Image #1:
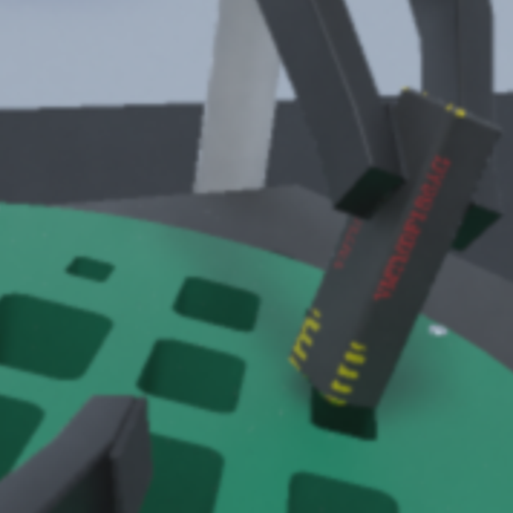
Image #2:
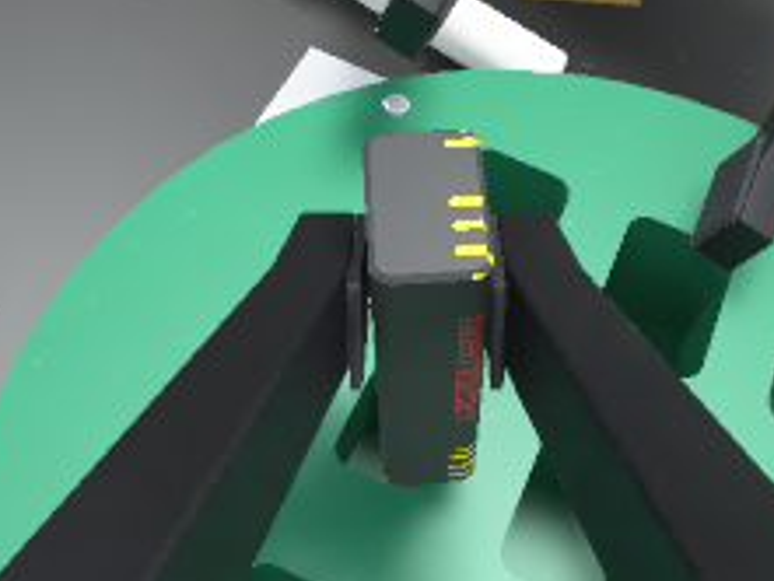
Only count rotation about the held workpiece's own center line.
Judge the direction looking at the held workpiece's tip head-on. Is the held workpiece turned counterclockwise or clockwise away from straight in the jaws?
Clockwise
